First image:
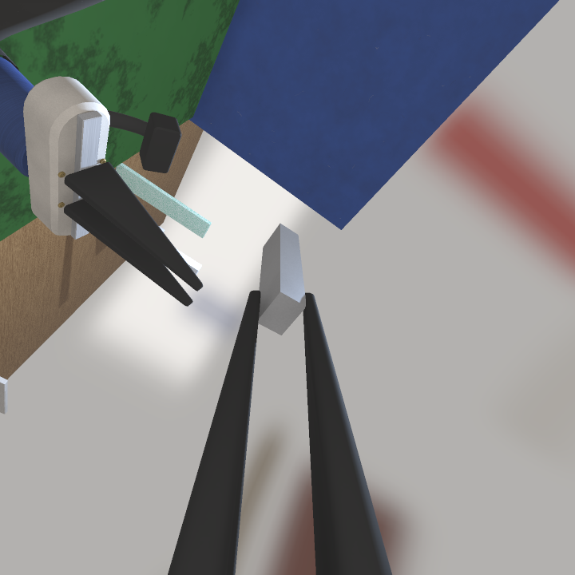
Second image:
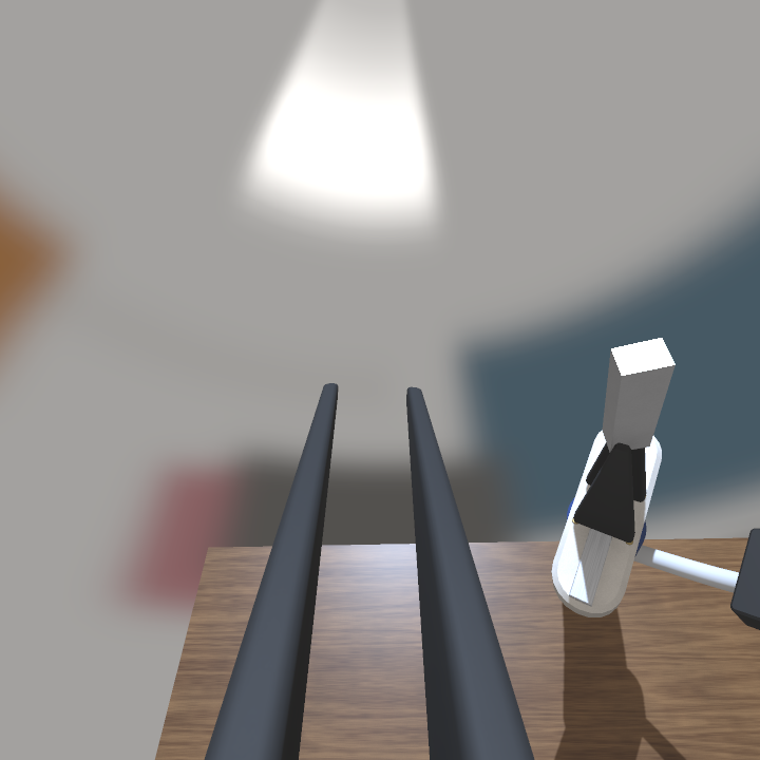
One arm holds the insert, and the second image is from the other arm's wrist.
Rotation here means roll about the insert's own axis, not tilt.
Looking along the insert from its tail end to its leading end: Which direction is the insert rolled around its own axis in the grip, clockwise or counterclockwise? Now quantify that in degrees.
clockwise, 31°

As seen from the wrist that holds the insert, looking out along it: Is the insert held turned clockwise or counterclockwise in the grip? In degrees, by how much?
clockwise, 31°

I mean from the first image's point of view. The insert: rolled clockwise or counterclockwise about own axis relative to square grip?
clockwise

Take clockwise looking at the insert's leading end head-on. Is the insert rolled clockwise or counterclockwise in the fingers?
counterclockwise
